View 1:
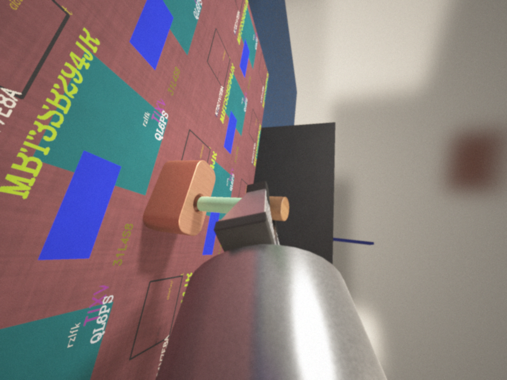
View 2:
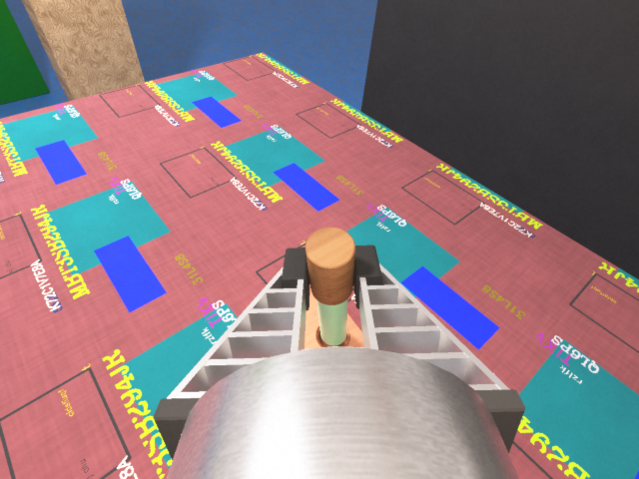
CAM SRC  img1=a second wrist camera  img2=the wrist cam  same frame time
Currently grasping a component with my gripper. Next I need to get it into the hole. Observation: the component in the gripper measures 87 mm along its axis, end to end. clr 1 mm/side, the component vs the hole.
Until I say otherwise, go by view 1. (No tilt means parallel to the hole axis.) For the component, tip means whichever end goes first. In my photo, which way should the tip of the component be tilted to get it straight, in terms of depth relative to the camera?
Toward the camera
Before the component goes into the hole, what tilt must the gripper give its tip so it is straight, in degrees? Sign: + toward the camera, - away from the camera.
+9°
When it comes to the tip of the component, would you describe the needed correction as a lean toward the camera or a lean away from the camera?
Toward
